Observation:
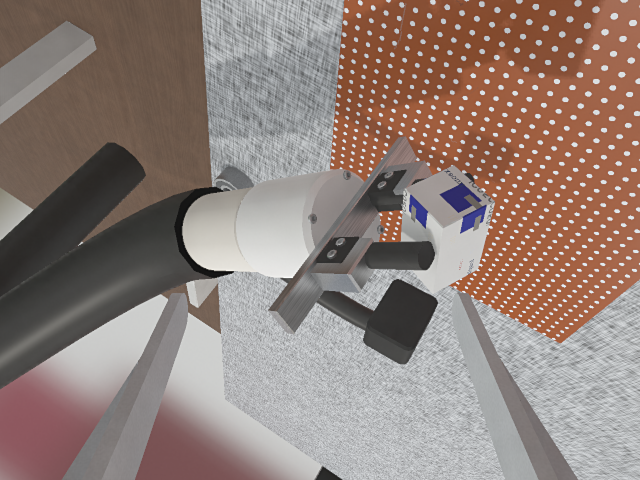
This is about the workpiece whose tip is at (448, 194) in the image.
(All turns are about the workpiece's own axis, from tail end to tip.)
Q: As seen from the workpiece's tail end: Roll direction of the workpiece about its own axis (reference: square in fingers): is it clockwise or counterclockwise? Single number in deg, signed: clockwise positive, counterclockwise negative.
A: -29.3
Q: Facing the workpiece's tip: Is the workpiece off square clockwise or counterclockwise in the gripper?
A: clockwise
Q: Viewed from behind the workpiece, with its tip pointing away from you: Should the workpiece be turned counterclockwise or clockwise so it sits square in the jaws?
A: clockwise
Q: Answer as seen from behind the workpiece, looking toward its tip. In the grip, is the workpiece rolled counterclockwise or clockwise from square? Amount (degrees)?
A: counterclockwise, 29.3°
